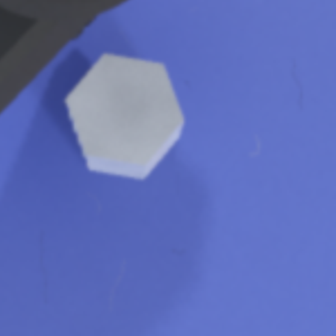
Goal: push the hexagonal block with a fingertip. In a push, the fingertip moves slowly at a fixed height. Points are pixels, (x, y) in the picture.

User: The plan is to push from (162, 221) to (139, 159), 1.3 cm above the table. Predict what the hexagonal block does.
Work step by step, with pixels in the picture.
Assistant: In the picture, it goes mostly up.
The center of mass is at (124, 119).
The push's line passes through the center of mass.
Pushing up, through the center of mass, slides it with almost no turn.
Answer: It slides along with almost no turn.
